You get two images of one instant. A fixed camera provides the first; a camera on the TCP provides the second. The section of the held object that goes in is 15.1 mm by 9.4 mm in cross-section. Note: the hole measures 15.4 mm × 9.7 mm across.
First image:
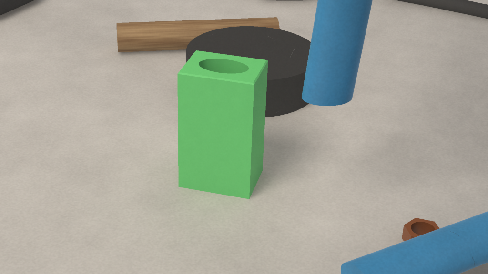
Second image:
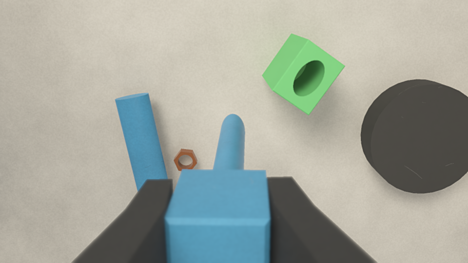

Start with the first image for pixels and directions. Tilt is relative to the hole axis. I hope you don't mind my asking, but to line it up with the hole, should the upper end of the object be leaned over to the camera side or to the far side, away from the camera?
Far side
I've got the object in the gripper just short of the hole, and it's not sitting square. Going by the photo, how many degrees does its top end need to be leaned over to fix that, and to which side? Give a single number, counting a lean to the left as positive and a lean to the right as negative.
4.5°
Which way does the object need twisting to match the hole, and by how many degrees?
Clockwise, 34.9°
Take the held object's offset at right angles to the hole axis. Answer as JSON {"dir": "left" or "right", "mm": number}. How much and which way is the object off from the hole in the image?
{"dir": "right", "mm": 30.3}
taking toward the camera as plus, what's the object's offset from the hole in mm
+18.4 mm
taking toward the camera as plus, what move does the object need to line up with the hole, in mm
-18.4 mm
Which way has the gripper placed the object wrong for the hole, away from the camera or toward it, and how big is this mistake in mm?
Toward the camera, 18.4 mm.
